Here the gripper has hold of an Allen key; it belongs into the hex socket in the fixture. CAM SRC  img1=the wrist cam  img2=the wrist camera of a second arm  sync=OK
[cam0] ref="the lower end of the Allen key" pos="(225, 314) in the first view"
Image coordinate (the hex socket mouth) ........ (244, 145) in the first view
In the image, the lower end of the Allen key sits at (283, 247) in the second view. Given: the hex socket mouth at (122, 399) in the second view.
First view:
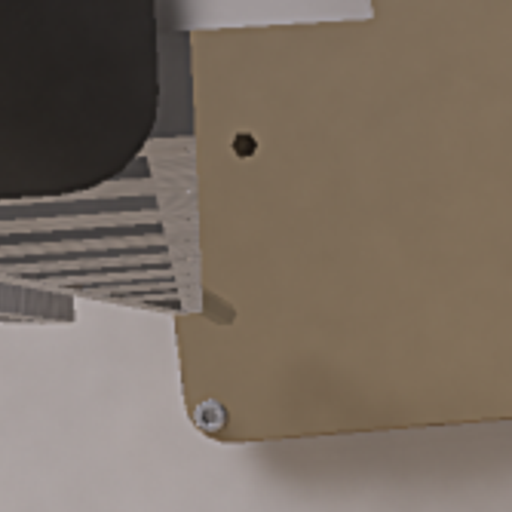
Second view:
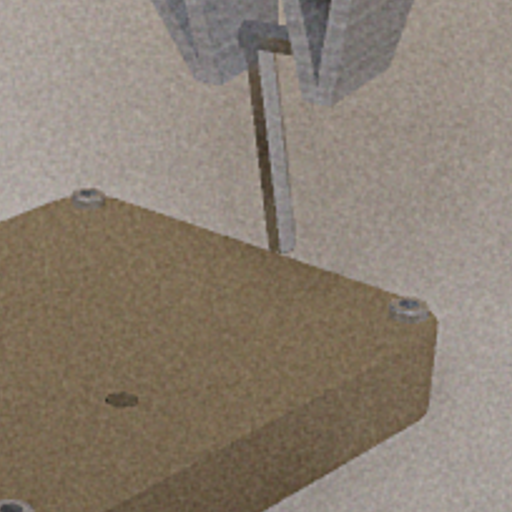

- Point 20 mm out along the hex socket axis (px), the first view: (193, 117)
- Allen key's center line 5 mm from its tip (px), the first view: (214, 308)
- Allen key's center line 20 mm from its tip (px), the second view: (268, 118)
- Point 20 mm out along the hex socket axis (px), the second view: (126, 263)
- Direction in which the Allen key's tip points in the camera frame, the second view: [0.21, 0.84, 0.51]
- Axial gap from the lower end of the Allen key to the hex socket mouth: 13.1 mm
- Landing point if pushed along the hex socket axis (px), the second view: (276, 331)
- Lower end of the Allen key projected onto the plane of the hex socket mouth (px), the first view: (255, 317)
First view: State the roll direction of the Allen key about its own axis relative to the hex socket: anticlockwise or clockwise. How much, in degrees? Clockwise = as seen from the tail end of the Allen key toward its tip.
Unclear from this view: probably between 4° clockwise and 27° anticlockwise. I'd look again from closer, or from another side.
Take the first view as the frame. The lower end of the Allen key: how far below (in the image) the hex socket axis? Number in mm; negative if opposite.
29.5
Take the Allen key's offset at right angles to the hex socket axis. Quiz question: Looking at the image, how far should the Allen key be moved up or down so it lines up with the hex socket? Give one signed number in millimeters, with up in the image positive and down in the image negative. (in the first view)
+29.5 mm
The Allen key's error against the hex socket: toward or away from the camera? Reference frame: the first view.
Toward
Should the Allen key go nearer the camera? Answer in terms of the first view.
No
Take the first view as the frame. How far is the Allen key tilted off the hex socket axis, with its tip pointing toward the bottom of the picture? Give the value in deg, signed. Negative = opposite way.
11
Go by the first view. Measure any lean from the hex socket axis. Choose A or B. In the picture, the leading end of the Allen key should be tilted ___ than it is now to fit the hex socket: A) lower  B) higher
B
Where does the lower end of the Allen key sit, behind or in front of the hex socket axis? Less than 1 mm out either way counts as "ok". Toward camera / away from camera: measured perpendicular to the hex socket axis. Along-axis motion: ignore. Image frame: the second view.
Behind
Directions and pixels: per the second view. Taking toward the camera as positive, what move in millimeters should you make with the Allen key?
23.5 mm
